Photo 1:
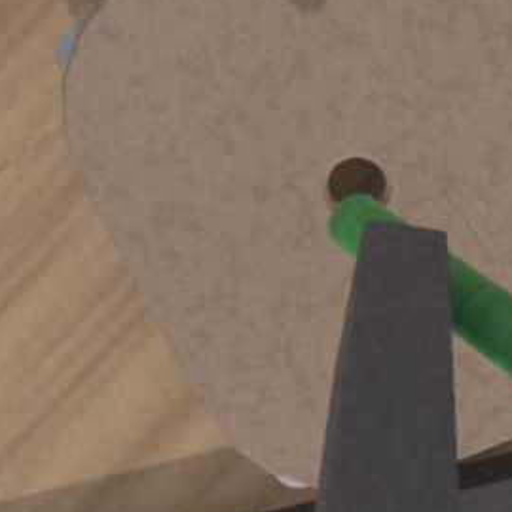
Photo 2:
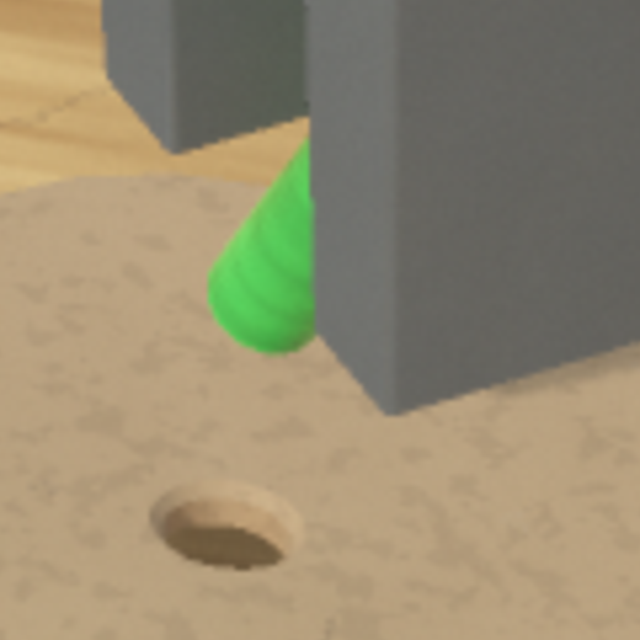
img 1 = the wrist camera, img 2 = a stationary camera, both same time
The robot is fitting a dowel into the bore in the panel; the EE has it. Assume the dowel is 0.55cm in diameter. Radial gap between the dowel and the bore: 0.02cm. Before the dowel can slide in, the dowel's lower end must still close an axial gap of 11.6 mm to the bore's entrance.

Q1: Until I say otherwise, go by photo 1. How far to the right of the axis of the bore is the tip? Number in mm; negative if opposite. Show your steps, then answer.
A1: Tip at x=354, y=222, bore at x=356, y=187
Gap along the axis ≈ 11.6 mm
Pushed straight in, it lands at x=353, y=181
Its miss has a component of 2.9 px to the left
Scale that way ≈ 10.35 px/mm
Offset = 2.9 / 10.35 = 0.3 mm
Final answer: -0.3

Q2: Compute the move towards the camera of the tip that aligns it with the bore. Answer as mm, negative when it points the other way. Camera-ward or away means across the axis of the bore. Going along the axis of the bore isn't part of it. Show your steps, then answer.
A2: Photo 1: tip at x=354, y=222, bore at x=356, y=187
Photo 2: tip at x=266, y=298, bore at x=228, y=524
Let g be the gap along the axis, d the offset away from photo 1's camera, and s the offset to the right in photo 1
s ≈ -0.3 mm
In photo 1 it looks 3.1 mm out along the axis: 0.32 g + 0.95 d = 3.1
In photo 2 it looks 10.0 mm out along the axis: 0.83 g - 0.36 d - 0.43 s = 10.0
Solving: g = 11.6 mm, d = -0.6 mm
Final answer: -0.6

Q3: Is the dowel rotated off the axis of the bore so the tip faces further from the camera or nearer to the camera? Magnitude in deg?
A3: Nearer, 6 deg

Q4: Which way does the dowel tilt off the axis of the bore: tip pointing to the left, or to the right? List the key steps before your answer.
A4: Tip at x=354, y=222
20 mm back along its center line: x=481, y=312
If it were straight, that would be at x=354, y=307
The difference has a component of 128.5 px to the right
At about 12.47 px/mm, that's 128.5 / 12.47 = 10.3 mm
Its back end leans asin(10.3 / 20) = 31° that way, so its tip points to the left
Final answer: Left
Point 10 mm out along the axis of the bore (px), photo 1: x=357, y=222
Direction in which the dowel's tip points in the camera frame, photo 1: [-0.57, -0.40, 0.72]
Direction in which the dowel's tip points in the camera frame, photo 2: [-0.21, 0.46, 0.86]
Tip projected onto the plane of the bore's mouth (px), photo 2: x=235, y=517
